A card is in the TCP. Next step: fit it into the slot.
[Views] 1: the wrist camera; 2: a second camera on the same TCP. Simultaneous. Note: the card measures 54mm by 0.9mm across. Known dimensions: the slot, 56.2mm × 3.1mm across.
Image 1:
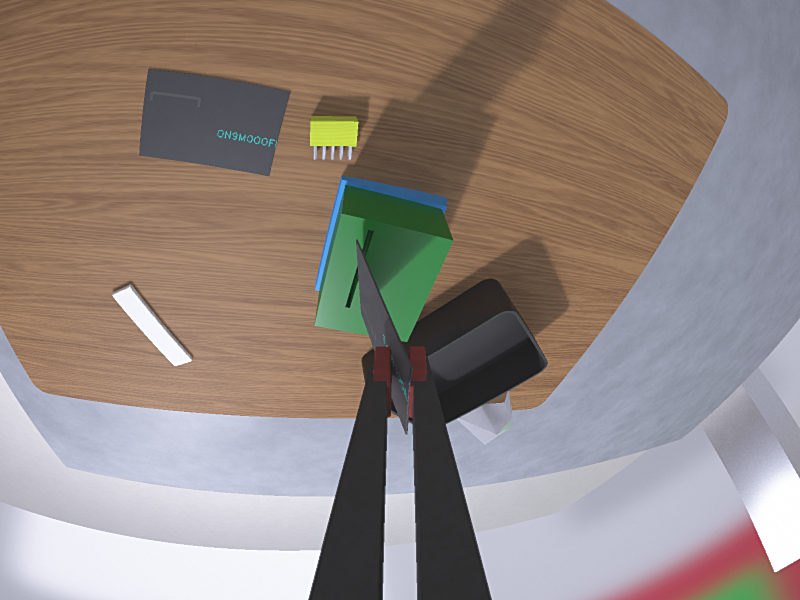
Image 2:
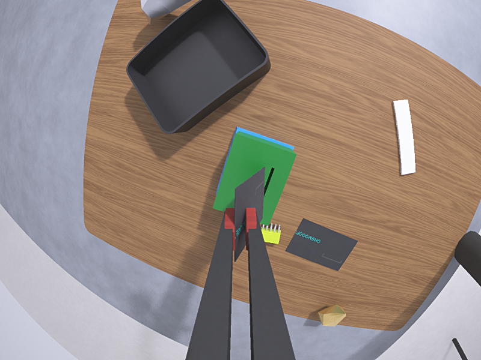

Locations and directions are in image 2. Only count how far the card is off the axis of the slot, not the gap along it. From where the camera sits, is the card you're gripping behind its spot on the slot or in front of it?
In front
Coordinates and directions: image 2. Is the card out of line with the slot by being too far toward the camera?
Yes
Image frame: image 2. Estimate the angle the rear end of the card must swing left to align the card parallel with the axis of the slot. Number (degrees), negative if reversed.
-13
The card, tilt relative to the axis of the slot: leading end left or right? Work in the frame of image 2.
right
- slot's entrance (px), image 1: [358, 271]
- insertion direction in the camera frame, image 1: [-0.08, -0.64, 0.76]
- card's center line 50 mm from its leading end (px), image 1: [384, 343]
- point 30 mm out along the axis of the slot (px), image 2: [264, 204]
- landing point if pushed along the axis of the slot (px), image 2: [263, 191]
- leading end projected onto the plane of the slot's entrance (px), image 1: [359, 273]
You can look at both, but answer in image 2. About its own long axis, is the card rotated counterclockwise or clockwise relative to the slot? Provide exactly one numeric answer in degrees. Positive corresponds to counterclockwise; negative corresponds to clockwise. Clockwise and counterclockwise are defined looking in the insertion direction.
17
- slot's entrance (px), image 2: [263, 193]
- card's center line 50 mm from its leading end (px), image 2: [249, 210]
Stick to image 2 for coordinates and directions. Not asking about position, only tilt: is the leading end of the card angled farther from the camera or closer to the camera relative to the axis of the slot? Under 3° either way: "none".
farther
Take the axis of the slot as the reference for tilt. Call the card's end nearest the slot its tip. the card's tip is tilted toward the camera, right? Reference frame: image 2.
no
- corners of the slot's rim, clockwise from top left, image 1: [368, 229], [373, 230], [349, 308], [345, 307]
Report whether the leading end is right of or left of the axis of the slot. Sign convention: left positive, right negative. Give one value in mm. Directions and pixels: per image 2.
0
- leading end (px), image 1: [359, 279]
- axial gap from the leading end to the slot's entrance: 5 mm
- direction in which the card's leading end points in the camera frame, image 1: [-0.31, -0.65, 0.69]
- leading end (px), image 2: [263, 193]
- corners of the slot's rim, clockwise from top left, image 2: [271, 167], [274, 168], [256, 217], [253, 216]
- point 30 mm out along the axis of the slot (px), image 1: [357, 306]
